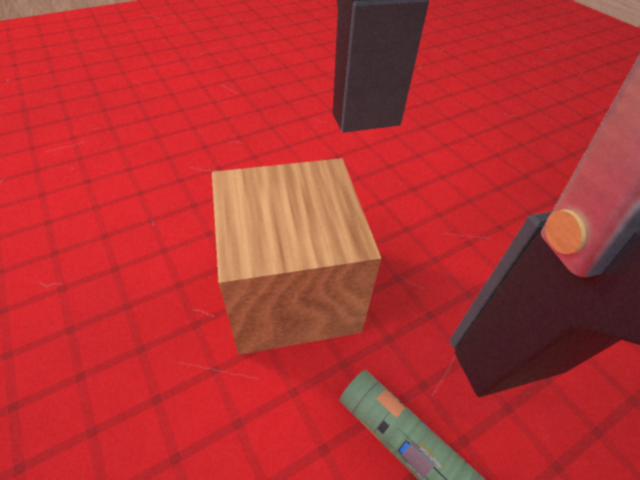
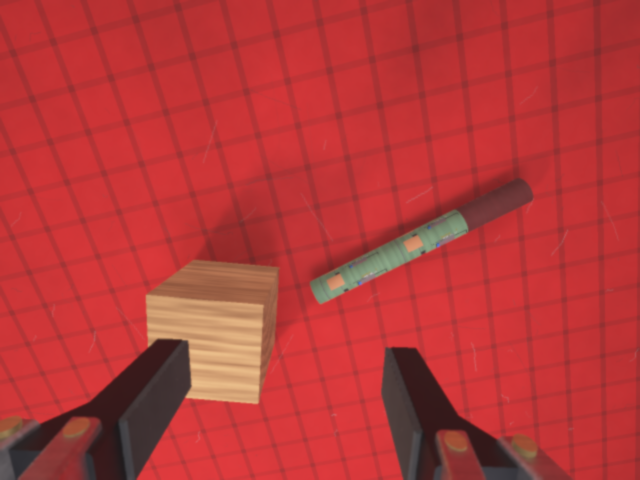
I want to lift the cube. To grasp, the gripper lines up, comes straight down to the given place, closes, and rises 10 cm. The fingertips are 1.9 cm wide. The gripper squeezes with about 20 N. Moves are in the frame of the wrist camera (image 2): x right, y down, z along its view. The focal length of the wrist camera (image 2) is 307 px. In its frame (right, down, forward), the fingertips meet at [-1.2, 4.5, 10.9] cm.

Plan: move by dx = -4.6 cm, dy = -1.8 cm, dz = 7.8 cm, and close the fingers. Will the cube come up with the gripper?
Yes.

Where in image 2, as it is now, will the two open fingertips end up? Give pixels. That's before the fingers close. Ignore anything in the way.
[169, 281] and [281, 285]
